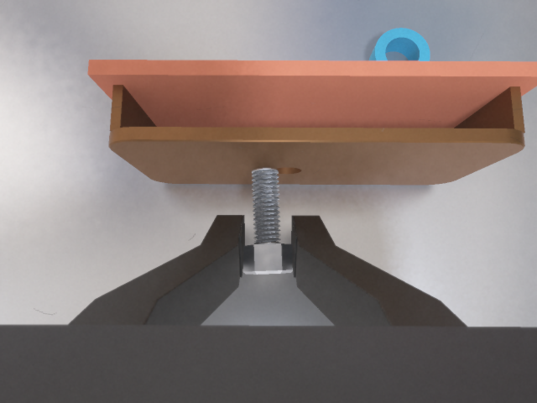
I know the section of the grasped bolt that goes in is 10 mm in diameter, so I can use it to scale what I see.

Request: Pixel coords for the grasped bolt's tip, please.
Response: [265, 170]

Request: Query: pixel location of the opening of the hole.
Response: [287, 170]

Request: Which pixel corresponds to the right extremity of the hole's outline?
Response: [301, 170]

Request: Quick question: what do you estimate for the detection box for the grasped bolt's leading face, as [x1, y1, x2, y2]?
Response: [251, 167, 278, 173]

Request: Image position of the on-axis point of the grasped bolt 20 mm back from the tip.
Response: [266, 226]

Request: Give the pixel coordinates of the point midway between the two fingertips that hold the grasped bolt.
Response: [268, 233]

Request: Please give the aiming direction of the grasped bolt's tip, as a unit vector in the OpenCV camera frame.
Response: [-0.04, -0.99, 0.16]

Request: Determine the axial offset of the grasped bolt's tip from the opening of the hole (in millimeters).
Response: 1.2

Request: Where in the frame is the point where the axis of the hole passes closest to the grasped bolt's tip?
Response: [287, 173]

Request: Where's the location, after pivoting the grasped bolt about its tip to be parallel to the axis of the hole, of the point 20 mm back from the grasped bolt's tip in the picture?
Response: [264, 226]

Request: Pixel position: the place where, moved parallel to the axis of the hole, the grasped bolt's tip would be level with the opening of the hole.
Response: [265, 167]

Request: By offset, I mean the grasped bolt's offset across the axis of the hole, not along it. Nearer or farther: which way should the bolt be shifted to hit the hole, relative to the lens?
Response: Farther

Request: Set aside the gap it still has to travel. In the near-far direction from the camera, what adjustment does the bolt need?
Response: Move it farther from the camera.

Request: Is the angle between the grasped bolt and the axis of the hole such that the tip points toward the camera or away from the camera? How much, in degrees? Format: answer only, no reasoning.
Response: 0.1 degrees toward

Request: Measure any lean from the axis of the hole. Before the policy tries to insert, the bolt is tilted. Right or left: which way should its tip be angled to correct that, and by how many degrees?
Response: Right, 2.3 degrees

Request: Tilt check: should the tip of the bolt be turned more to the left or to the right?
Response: right

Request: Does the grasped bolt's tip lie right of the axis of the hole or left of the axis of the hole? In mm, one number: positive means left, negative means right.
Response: +8.2

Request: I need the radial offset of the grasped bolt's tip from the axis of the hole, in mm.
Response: 9.5
